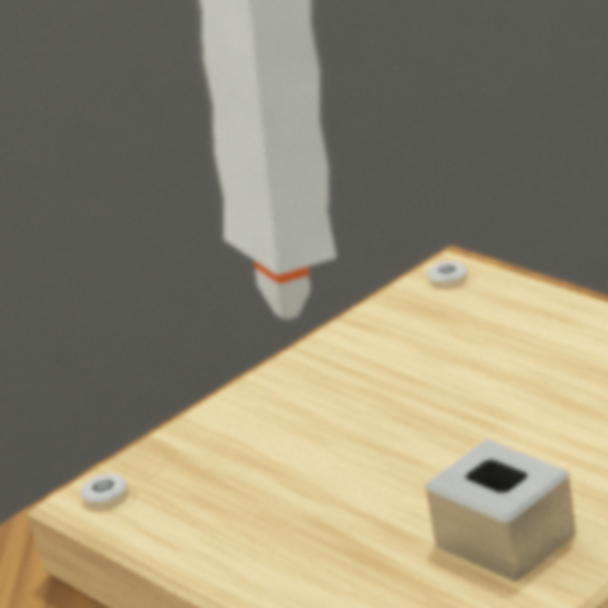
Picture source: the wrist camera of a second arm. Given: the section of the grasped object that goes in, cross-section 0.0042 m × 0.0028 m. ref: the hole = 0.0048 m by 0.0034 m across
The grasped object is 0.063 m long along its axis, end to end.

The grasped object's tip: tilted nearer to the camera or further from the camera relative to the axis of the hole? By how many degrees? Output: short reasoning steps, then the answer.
If it were straight, the grasped object would be seen about 62° from end-on
It's seen about 65° from end-on
Its upper end leans 65 - 62 = 3° further from the camera, so its tip points nearer to the camera
Answer: nearer, 3 degrees

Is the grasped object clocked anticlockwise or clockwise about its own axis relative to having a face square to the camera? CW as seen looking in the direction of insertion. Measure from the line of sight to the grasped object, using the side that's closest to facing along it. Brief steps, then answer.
Across its tip, its midline runs from [279, 316] to [293, 311]
Square to the camera, that would run from [278, 314] to [294, 313]
So it's rolled about 26° anticlockwise
Answer: anticlockwise

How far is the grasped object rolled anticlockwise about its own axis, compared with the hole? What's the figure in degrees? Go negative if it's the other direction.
-14

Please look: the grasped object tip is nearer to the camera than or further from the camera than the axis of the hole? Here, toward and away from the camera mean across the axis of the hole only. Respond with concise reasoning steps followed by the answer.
Tip at [286, 313], hole at [496, 476]
Gap along the axis ≈ 20.2 mm
Pushed straight in, it lands at [328, 517]
Its miss has a component of 10.5 px nearer to the camera
Scale that way ≈ 6.62 px/mm
Offset = 10.5 / 6.62 = 1.6 mm
Answer: nearer
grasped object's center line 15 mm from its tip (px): [268, 137]
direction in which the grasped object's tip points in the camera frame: [0.04, 0.90, 0.44]
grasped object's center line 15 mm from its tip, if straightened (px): [251, 143]
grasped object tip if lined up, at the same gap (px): [466, 273]
